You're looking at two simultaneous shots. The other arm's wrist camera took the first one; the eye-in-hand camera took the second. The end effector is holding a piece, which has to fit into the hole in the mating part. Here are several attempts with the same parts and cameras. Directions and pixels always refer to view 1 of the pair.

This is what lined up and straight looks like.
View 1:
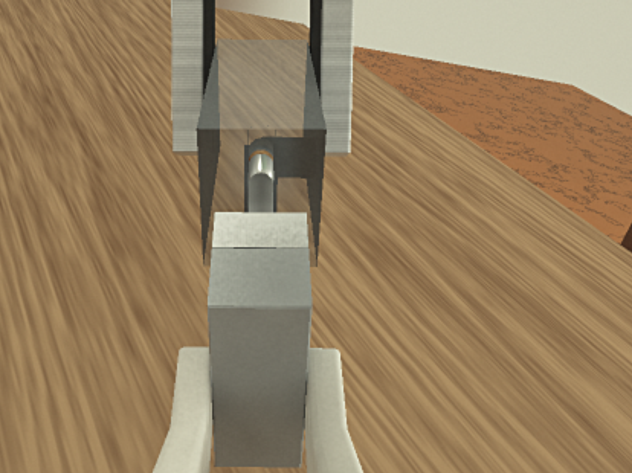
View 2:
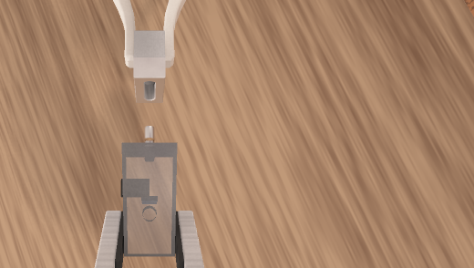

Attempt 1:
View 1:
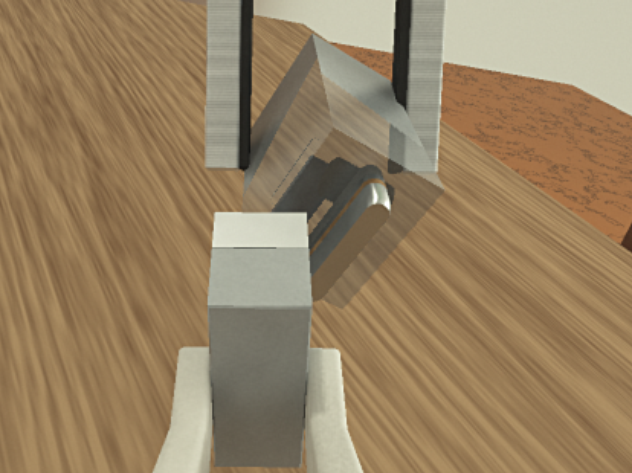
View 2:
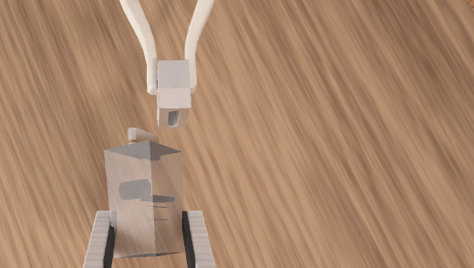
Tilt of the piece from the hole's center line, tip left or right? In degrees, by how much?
2.3° right
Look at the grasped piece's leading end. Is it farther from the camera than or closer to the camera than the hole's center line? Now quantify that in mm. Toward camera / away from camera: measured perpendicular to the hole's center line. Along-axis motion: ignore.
2.3 mm closer
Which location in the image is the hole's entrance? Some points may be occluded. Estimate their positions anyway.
x=259, y=296

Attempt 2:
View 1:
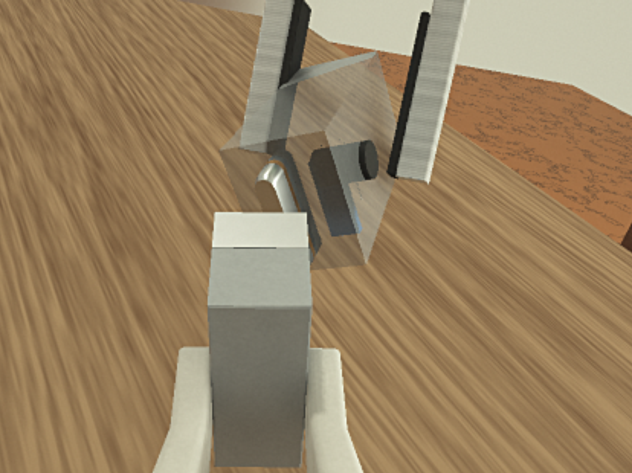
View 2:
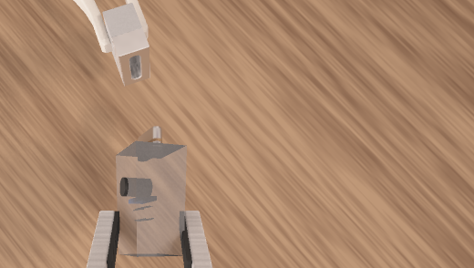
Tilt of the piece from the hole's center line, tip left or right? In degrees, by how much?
19.4° left
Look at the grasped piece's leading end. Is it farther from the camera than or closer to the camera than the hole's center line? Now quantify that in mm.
7.4 mm farther
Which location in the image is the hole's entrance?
x=259, y=296

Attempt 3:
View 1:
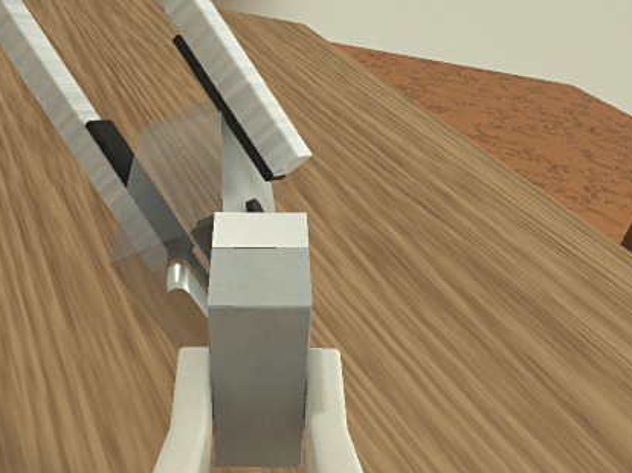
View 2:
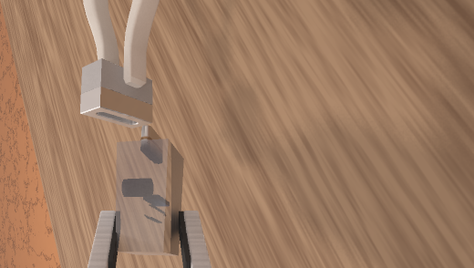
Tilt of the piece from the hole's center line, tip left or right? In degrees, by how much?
2.1° right
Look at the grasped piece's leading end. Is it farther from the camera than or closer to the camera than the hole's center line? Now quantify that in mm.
14.3 mm farther
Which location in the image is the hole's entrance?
x=259, y=296

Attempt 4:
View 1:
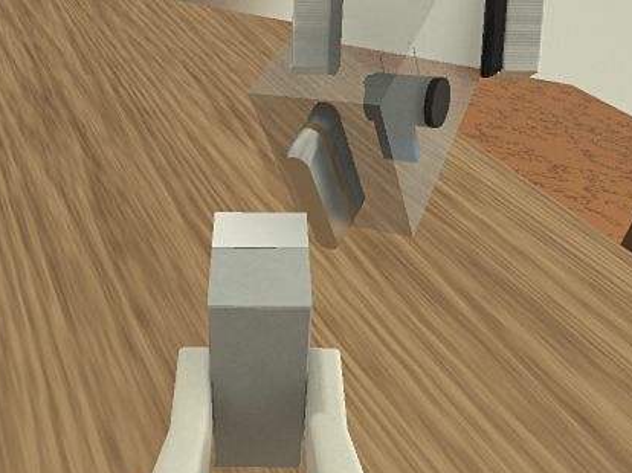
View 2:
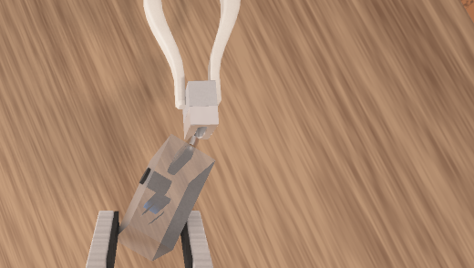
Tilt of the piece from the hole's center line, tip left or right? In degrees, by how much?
26.9° left
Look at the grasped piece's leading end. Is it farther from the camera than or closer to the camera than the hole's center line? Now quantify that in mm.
11.4 mm closer
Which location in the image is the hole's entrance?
x=259, y=296
